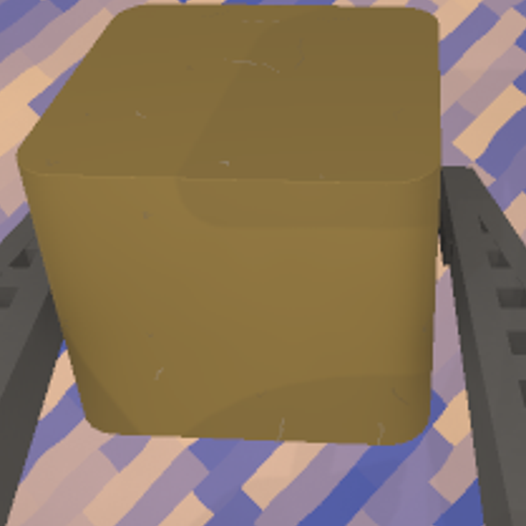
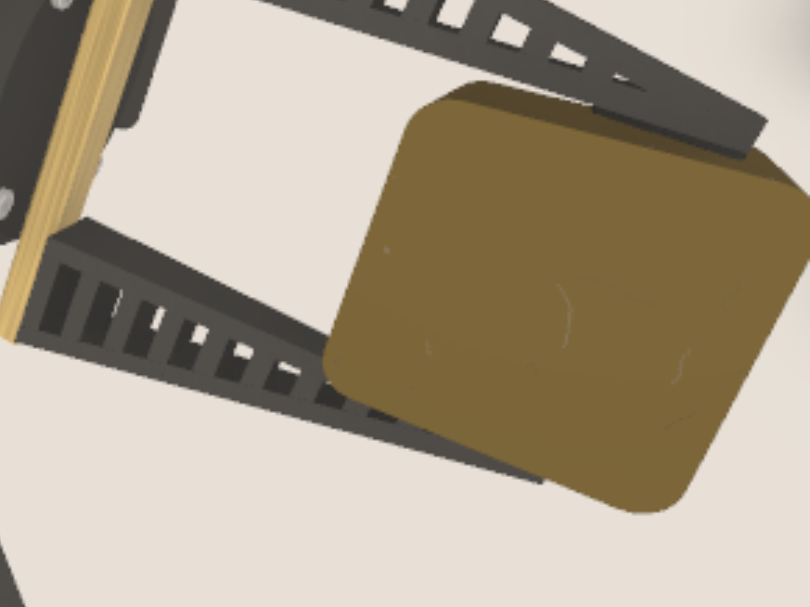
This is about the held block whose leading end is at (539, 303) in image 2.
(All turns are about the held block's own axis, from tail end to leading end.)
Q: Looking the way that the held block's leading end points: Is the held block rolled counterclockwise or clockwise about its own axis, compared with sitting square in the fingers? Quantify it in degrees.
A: Clockwise, 5 degrees
